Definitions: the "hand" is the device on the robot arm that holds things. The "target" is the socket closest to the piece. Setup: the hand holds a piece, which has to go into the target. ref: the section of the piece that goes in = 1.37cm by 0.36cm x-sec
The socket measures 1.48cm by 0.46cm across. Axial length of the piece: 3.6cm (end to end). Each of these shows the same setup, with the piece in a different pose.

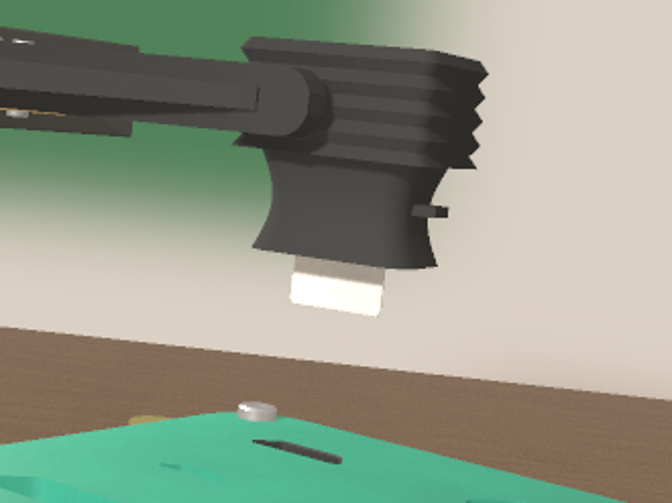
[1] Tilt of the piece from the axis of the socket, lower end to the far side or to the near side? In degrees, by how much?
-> 0.0°

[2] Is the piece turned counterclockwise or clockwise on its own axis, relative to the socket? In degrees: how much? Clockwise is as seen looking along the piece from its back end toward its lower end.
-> 10.5° counterclockwise

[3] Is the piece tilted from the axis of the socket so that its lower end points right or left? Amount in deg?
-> 0.0°

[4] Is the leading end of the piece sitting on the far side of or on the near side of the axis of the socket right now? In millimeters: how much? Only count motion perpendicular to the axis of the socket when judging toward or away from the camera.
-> 1.9 mm to the near side

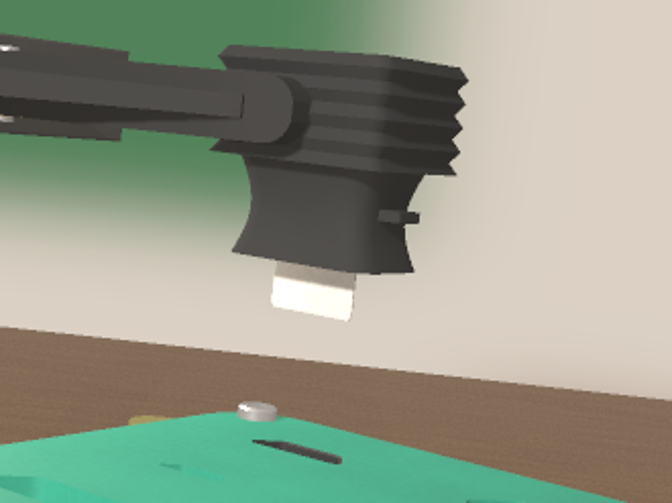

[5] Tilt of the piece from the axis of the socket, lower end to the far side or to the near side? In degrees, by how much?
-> 0.0°

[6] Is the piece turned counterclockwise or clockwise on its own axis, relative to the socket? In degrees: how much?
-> 0.0°

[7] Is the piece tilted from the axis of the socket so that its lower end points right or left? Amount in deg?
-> 0.0°

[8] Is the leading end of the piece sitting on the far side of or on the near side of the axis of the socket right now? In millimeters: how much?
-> 0.0 mm

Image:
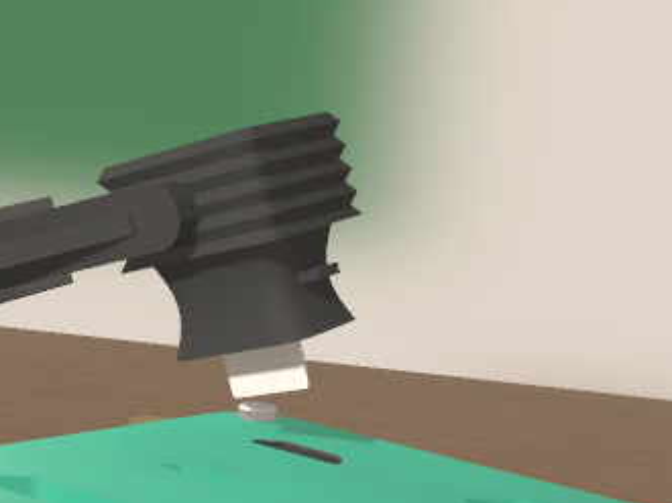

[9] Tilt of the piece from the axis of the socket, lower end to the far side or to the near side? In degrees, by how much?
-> 2.1° to the near side

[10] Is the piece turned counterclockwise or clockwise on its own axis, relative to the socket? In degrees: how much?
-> 0.0°

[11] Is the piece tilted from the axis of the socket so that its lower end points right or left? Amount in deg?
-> 20.0° right

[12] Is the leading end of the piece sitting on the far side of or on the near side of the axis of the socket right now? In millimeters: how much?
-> 2.7 mm to the near side

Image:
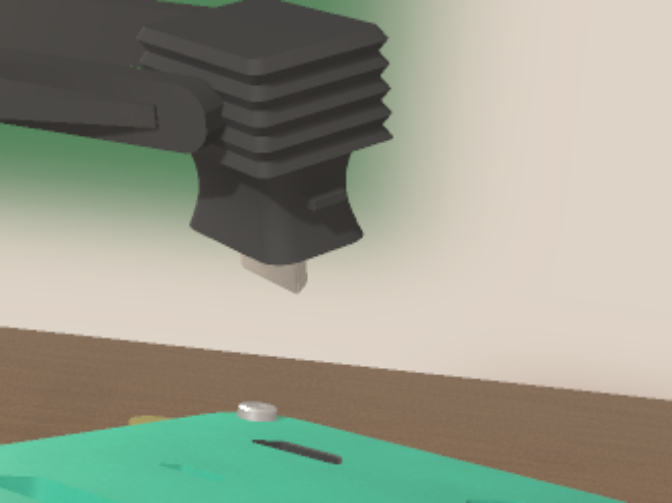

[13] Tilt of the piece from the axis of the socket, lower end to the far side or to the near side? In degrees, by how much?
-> 18.1° to the far side

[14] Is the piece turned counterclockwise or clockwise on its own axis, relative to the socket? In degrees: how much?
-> 17.3° clockwise

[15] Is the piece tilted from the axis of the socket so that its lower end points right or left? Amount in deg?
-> 9.6° right

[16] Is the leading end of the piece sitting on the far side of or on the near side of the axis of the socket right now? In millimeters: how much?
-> 0.9 mm to the near side

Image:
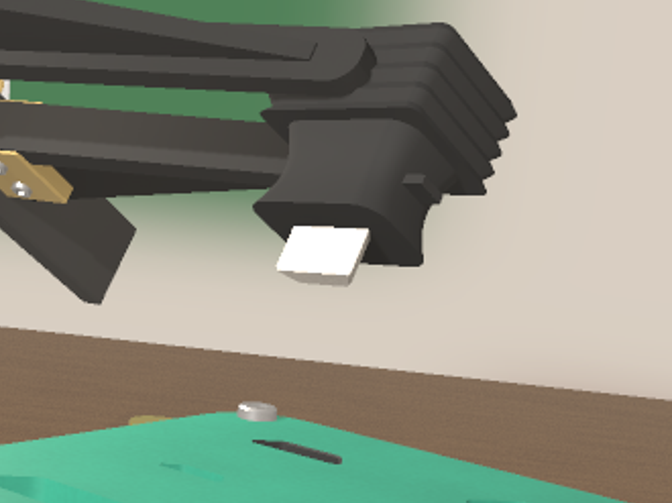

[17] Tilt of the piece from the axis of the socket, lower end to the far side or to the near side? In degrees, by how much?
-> 27.6° to the near side

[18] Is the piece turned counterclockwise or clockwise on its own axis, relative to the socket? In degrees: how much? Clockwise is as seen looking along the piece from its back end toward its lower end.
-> 7.2° clockwise

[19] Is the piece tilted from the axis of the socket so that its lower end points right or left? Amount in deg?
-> 15.9° left

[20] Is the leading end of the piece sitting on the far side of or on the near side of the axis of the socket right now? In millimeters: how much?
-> 1.8 mm to the near side

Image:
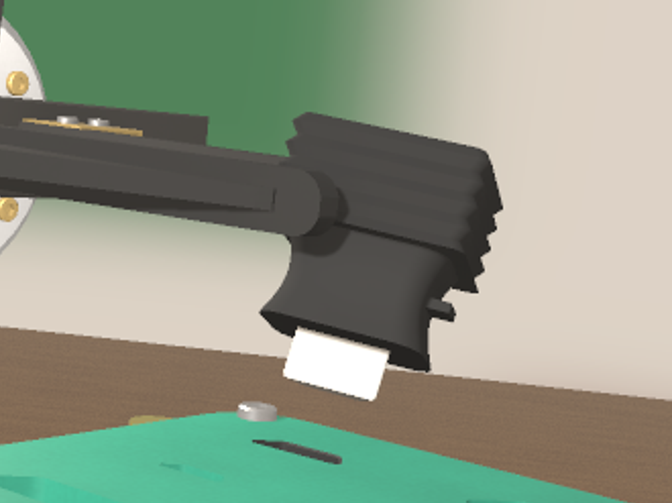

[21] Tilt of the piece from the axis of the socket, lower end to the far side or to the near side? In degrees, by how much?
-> 18.8° to the near side

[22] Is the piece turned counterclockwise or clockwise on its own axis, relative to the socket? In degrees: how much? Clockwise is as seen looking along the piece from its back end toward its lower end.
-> 19.3° counterclockwise

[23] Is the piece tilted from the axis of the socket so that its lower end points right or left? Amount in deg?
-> 10.9° left

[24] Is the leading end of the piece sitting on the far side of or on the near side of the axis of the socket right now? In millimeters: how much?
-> 2.9 mm to the near side

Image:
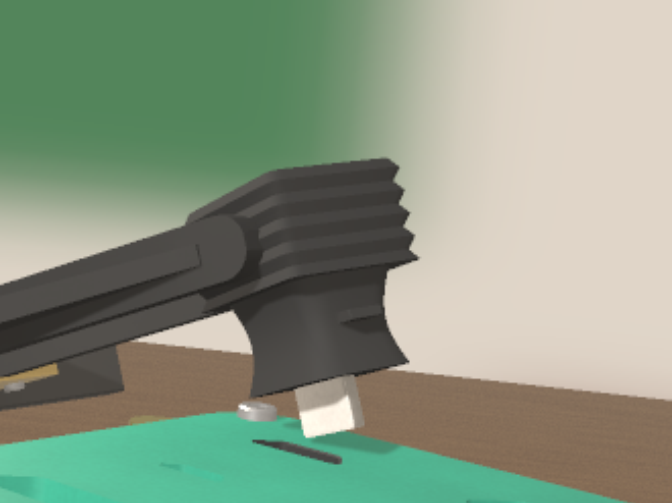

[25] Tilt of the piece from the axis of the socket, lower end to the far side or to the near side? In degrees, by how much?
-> 11.7° to the near side

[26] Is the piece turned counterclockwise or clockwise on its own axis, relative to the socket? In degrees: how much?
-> 23.2° clockwise

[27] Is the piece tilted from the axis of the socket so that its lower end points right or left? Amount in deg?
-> 18.4° right

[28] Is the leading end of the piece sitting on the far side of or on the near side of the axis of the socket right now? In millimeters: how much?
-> 0.8 mm to the far side

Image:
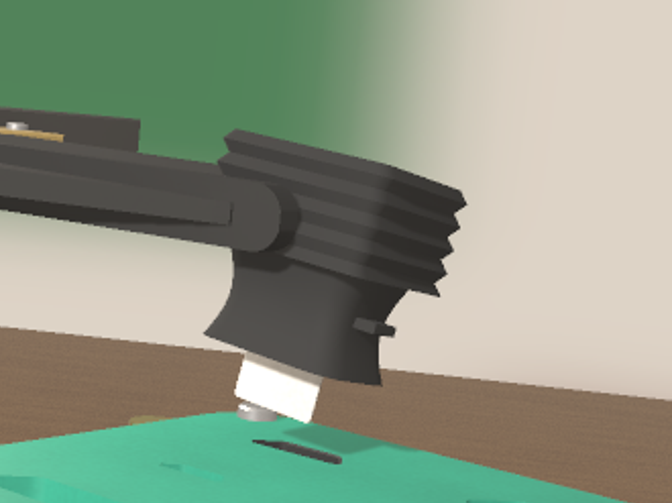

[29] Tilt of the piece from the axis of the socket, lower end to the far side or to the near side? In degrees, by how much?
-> 4.0° to the near side

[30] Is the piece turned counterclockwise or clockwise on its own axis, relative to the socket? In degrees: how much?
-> 1.8° clockwise

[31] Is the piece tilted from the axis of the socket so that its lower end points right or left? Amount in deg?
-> 9.5° left

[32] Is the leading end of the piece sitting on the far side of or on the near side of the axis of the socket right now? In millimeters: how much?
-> 4.7 mm to the near side
